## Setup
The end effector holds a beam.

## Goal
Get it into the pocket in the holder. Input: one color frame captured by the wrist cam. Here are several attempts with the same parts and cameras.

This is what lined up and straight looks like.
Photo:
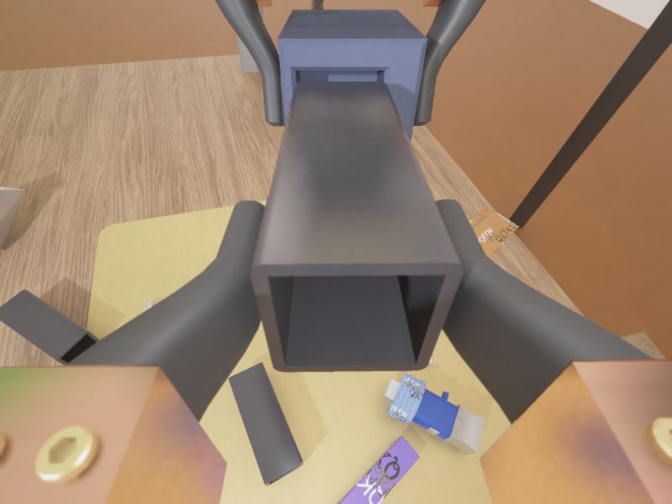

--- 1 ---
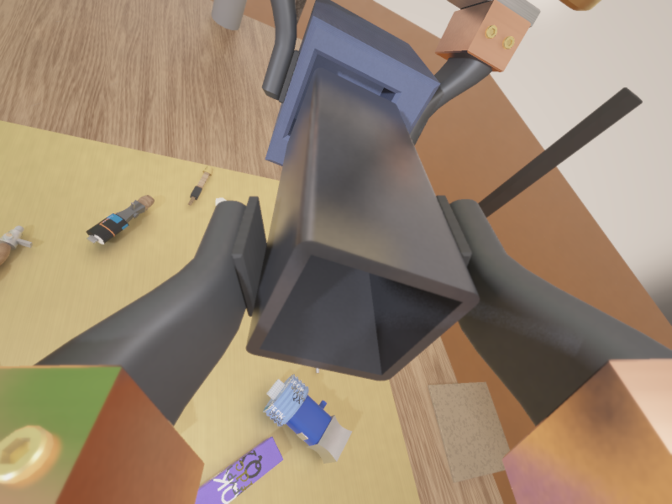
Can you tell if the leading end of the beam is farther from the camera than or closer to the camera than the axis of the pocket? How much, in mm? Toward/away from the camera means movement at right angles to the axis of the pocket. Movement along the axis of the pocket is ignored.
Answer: closer, 0.1 mm
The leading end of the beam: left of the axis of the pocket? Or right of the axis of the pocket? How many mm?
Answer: 0.0 mm
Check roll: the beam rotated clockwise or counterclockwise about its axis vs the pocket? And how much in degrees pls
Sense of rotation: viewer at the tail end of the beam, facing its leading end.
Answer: 0°
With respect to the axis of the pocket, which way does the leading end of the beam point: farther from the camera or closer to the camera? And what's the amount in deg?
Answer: 0°

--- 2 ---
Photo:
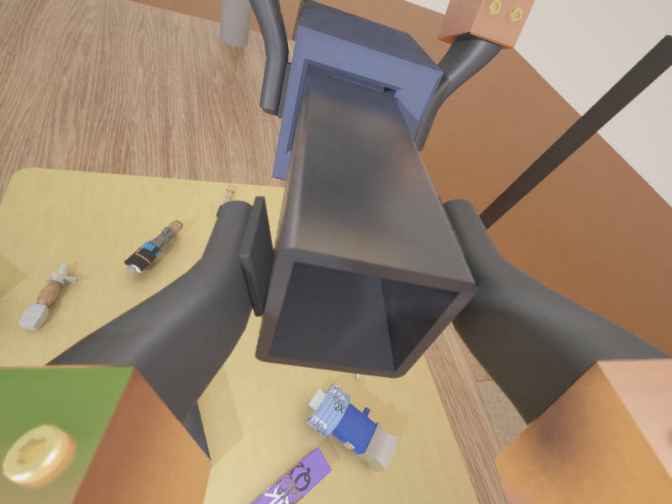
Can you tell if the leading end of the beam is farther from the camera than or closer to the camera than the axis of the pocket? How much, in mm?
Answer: 0.0 mm
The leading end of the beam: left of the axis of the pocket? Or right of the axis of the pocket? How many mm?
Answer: 0.0 mm
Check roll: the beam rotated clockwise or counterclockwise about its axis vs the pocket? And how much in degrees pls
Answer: 0°
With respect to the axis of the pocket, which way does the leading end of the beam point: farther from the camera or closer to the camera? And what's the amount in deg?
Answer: 0°
